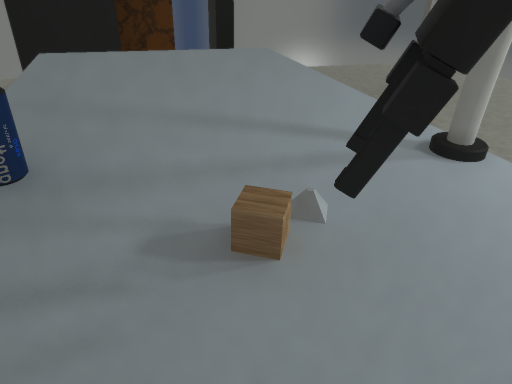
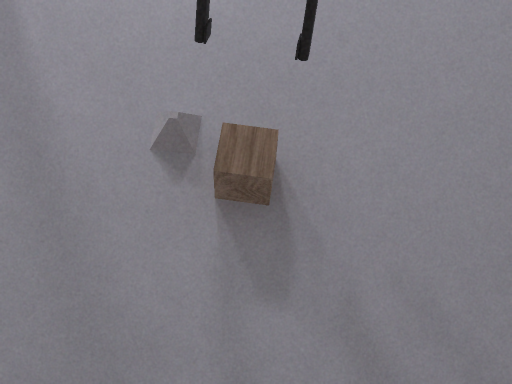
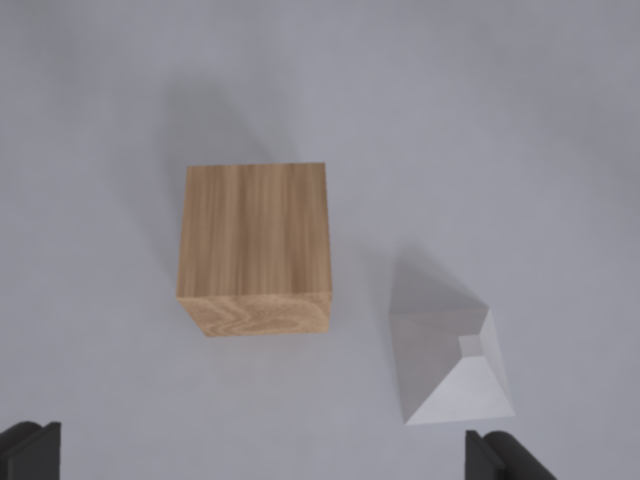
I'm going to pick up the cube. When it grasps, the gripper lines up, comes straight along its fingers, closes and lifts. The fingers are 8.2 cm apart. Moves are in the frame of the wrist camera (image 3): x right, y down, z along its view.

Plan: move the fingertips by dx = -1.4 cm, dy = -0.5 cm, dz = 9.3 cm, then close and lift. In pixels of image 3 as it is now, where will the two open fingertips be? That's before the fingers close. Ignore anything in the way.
(151, 348) and (358, 352)

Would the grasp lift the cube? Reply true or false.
false
